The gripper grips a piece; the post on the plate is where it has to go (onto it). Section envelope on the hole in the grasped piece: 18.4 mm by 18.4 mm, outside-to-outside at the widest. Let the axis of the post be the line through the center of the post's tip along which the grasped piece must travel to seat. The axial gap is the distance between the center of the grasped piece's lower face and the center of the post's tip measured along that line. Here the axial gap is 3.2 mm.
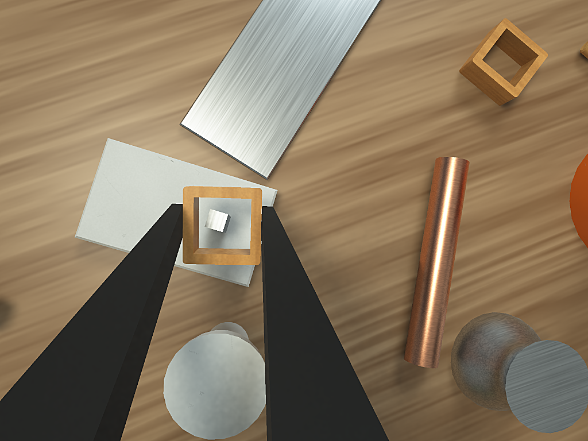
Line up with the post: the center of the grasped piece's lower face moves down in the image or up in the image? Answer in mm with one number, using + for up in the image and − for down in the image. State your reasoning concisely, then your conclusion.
Leading end at [225, 222], post at [216, 220]
Gap along the axis ≈ 3.2 mm
Pushed straight on, it lands at [226, 223]
Its miss has a component of 2.5 px down in the image
Scale that way ≈ 2.79 px/mm
Offset = 2.5 / 2.79 = 0.9 mm
Final answer: 0.9
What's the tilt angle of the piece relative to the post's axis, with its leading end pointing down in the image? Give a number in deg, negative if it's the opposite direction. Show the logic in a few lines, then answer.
Leading end at [225, 222]
10 mm back along its center line: [222, 225]
If it were straight, that would be at [223, 221]
The difference has a component of 4.3 px down in the image
At about 3.05 px/mm, that's 4.3 / 3.05 = 1.4 mm
Its back end leans asin(1.4 / 10) = 8° that way, so its leading end points up in the image
Final answer: -8
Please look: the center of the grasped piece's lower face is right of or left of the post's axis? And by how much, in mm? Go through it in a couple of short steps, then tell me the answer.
Leading end at [225, 222], post at [216, 220]
Gap along the axis ≈ 3.2 mm
Pushed straight on, it lands at [226, 223]
Its miss has a component of 9.7 px right
Scale that way ≈ 2.82 px/mm
Offset = 9.7 / 2.82 = 3.4 mm
Final answer: right, 3.4 mm
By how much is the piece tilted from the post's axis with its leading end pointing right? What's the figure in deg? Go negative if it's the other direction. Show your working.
Leading end at [225, 222]
10 mm back along its center line: [222, 225]
If it were straight, that would be at [223, 221]
The difference has a component of 0.6 px left
At about 3.09 px/mm, that's 0.6 / 3.09 = 0.2 mm
Its back end leans asin(0.2 / 10) = 1° that way, so its leading end points right
Final answer: 1
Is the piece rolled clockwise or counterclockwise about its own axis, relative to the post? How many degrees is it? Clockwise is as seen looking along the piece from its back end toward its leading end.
counterclockwise, 15°
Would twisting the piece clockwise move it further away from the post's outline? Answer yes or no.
No
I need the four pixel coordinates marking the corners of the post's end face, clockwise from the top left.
[210, 208], [228, 214], [222, 232], [204, 226]
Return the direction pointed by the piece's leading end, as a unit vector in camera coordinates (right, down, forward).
[-0.08, -0.10, 0.99]
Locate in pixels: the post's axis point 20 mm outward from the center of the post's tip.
[210, 217]
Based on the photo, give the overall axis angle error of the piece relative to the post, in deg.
8°
